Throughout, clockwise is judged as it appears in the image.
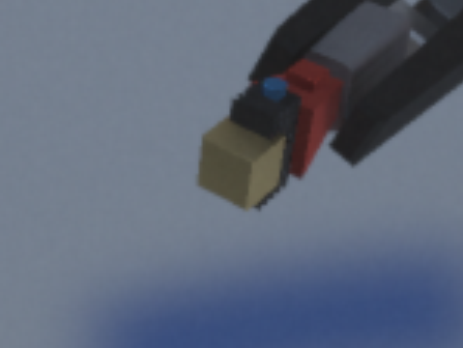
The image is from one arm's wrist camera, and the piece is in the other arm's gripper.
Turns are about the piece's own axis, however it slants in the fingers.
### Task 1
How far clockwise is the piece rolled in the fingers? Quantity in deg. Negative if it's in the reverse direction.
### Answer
-19.5
